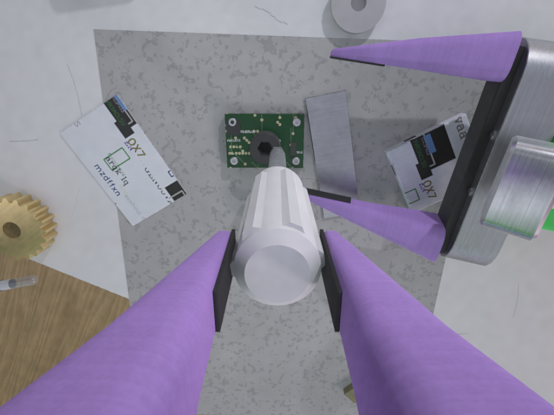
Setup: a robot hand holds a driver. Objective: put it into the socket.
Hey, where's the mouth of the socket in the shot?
(264, 148)
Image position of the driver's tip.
(277, 153)
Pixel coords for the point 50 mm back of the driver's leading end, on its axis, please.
(277, 171)
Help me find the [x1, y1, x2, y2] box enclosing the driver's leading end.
[271, 147, 283, 158]
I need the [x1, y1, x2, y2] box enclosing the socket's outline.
[257, 142, 271, 155]
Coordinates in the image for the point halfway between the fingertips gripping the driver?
(277, 244)
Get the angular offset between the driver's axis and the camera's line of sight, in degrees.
11.1 deg
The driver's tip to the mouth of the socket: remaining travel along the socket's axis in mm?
Hard to tell from nearly end-on: probably 4 to 29 mm. A side view would help.
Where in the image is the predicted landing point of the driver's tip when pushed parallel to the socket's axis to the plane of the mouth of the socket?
(277, 150)
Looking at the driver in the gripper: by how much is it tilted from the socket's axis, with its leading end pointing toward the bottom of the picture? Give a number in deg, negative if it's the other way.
-0.5
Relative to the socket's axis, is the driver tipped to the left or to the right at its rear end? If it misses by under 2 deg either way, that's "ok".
ok
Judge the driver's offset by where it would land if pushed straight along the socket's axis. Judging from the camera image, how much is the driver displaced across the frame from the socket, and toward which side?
8.9 mm toward the right
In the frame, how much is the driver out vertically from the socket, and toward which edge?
1.1 mm, toward the bottom edge
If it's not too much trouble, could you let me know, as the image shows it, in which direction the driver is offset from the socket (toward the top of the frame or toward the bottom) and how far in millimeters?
Toward the bottom of the frame, 1.1 mm
